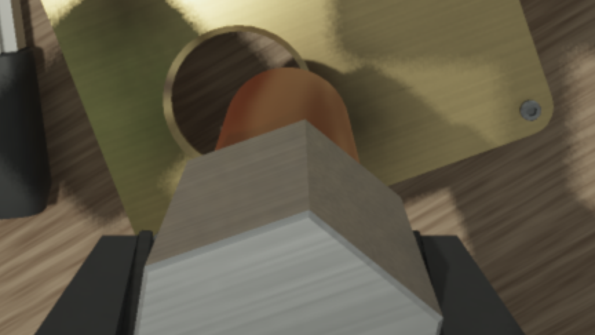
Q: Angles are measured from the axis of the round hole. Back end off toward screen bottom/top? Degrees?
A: Toward screen bottom, 3°
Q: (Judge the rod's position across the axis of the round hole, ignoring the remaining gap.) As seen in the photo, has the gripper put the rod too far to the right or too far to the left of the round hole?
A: It has put it too far to the right.
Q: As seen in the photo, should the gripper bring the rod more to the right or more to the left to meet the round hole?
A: It should bring it more to the left.
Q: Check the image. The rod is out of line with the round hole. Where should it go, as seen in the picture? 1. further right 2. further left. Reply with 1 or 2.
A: 2
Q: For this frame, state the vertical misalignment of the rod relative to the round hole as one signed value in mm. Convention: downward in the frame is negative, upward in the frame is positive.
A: -2.6 mm
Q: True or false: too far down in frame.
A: True
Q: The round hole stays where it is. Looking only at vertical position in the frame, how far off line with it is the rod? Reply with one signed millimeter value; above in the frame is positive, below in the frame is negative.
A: -2.6 mm
